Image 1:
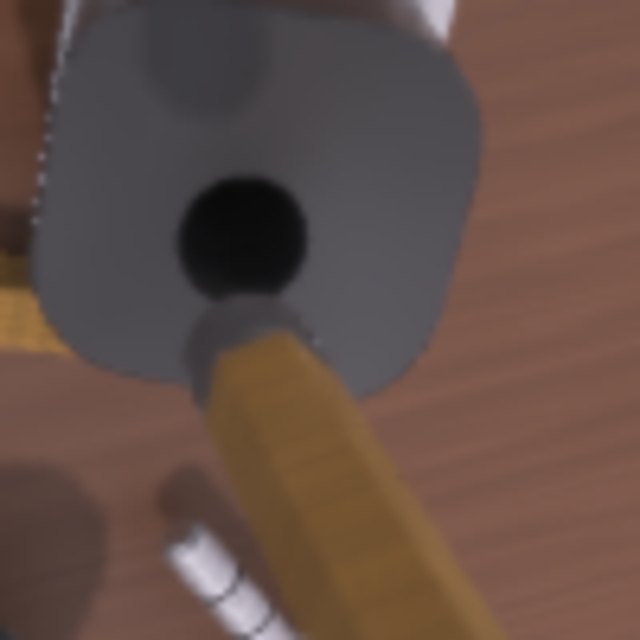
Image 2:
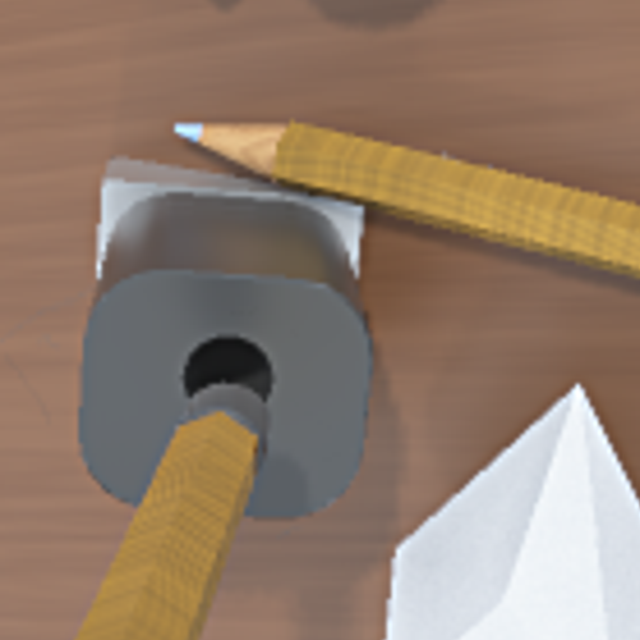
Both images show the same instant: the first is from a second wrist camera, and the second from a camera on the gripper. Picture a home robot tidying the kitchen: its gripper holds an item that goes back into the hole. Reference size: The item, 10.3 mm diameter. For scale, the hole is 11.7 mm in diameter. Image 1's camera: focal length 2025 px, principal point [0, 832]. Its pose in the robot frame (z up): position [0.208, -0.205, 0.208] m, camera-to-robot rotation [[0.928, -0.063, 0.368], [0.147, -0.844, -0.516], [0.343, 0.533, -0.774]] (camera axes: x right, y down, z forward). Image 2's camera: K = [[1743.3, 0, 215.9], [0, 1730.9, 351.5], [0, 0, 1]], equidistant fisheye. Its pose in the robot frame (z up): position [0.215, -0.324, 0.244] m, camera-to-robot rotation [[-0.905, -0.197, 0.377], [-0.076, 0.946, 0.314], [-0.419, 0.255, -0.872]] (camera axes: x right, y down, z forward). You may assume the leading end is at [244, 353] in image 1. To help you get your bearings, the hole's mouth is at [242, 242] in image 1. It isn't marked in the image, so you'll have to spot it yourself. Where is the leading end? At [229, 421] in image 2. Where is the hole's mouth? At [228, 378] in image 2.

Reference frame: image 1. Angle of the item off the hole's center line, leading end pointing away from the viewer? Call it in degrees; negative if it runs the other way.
-1.9
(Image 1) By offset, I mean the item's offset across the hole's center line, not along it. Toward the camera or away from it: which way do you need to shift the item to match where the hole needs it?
Toward
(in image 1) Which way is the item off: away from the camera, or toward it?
away
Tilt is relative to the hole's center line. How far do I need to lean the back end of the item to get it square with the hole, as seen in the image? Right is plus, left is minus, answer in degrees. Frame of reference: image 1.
-8.2°
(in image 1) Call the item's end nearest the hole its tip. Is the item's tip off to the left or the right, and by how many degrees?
The left, 8.2°
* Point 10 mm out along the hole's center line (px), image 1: [245, 273]
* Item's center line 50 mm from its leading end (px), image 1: [393, 625]
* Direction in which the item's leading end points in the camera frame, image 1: [-0.07, -0.52, 0.85]
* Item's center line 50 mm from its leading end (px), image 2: [149, 615]
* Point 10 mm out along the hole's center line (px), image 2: [228, 404]
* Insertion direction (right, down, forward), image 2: [0.00, -0.31, 0.95]
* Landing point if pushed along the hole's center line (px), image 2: [228, 358]
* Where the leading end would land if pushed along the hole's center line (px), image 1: [237, 273]
